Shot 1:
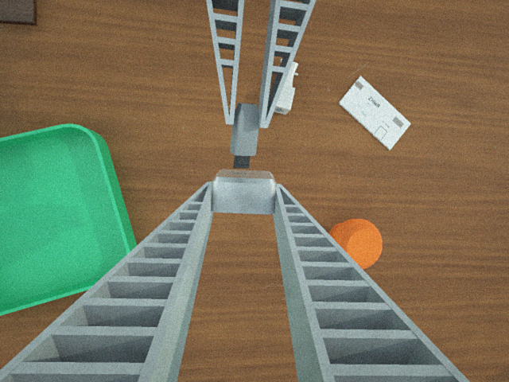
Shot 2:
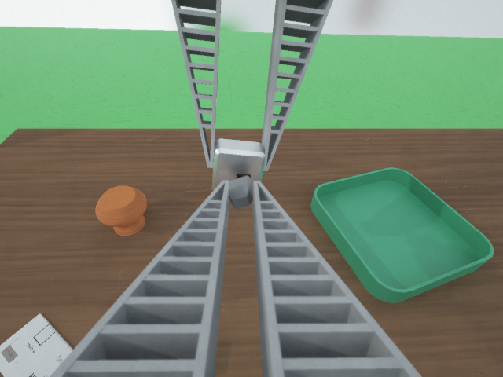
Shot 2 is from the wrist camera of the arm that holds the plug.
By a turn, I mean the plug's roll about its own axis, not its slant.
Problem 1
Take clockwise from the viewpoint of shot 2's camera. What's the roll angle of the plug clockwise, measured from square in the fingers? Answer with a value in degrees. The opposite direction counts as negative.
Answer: -20

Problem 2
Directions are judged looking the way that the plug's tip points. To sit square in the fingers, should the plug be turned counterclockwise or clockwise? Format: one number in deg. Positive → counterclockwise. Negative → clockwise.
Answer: -20

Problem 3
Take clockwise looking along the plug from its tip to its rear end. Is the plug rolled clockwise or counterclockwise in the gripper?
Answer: clockwise
